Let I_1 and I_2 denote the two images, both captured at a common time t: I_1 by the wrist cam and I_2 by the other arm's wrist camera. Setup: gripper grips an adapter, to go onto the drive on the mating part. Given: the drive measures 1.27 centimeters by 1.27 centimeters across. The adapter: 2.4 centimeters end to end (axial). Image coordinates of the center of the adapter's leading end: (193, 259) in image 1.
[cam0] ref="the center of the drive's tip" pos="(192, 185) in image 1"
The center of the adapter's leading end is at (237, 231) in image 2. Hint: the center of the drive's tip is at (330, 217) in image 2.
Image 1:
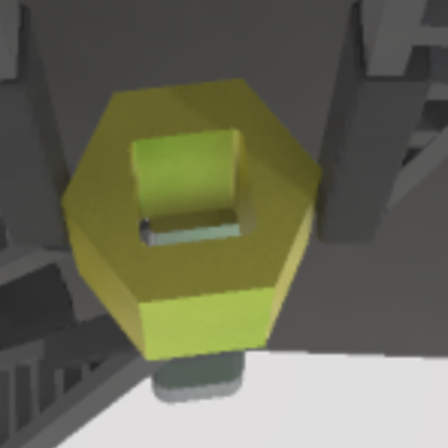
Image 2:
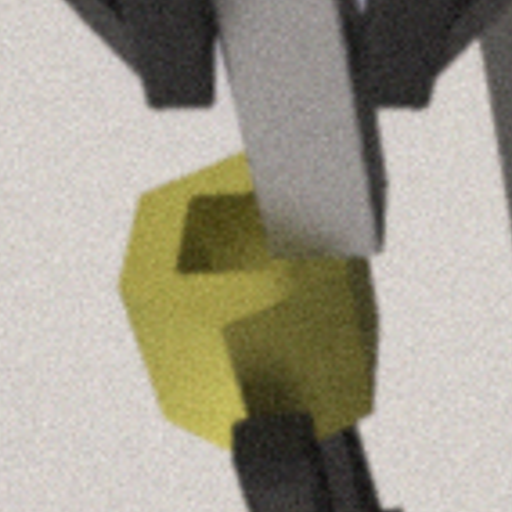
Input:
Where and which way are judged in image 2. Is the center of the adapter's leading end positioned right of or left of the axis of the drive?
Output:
left
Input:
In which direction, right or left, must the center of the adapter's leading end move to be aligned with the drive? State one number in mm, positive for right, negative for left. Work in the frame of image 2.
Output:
11
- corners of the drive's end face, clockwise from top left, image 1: (139, 148), (232, 137), (245, 223), (150, 234)
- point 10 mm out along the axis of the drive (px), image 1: (192, 154)
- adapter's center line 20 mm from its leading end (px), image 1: (192, 200)
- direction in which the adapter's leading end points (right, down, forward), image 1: [0.01, 0.26, 0.97]
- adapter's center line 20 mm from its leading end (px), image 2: (268, 348)
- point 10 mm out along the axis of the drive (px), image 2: (342, 279)
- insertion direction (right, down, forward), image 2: [-0.16, -0.70, -0.70]
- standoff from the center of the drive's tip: 0 mm
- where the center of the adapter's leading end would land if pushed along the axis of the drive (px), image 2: (237, 230)
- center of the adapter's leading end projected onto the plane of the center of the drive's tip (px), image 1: (193, 259)
